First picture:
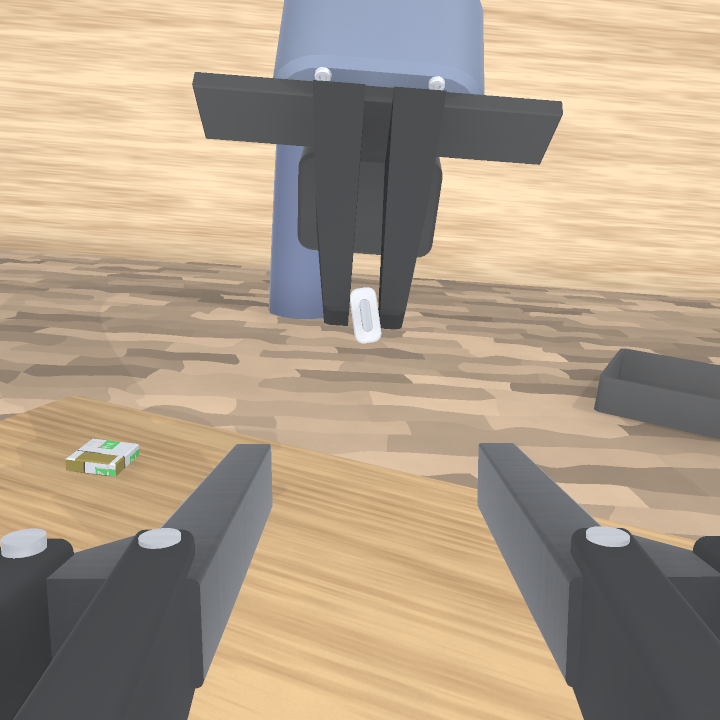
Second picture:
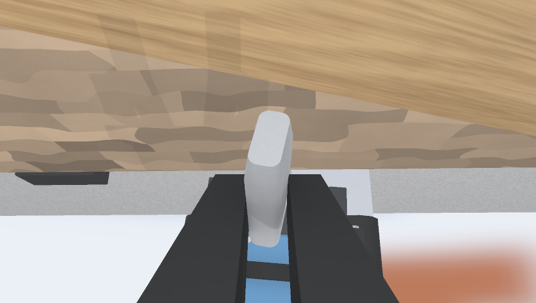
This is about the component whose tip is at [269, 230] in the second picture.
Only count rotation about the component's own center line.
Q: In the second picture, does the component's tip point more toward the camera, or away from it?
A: away
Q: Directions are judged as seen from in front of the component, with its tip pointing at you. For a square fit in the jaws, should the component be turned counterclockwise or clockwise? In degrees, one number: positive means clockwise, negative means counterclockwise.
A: 12
